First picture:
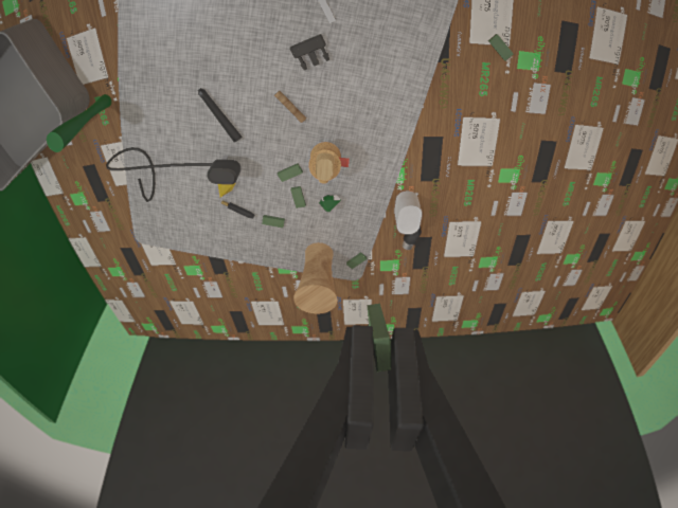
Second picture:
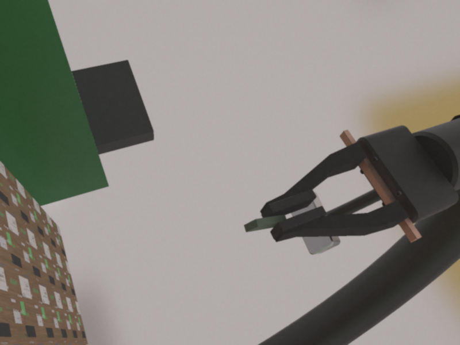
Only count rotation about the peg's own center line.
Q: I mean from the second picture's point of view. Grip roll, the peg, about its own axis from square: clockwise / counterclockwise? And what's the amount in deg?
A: 10 deg clockwise
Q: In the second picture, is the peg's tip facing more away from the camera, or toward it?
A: toward
